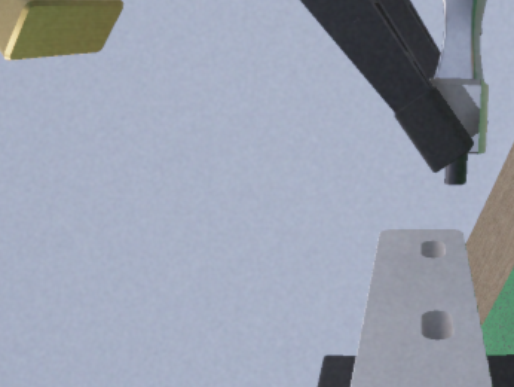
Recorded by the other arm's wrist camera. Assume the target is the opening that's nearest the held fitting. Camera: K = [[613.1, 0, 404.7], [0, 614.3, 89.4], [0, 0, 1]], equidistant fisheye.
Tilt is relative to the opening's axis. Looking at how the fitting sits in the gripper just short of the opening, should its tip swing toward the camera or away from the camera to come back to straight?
Its tip should swing 11° away from the camera.

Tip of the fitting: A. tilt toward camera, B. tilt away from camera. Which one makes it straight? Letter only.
B

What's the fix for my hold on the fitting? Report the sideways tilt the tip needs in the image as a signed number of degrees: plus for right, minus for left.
3°

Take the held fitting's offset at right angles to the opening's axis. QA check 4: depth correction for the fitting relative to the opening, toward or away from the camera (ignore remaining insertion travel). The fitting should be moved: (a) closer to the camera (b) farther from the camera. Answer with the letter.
a

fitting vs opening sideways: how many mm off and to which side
6.0 mm, right

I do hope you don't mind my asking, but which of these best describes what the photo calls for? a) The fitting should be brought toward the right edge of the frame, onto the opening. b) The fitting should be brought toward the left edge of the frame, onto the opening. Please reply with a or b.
b

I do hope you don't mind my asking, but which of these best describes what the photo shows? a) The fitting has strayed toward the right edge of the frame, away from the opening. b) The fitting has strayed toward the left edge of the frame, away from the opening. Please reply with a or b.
a
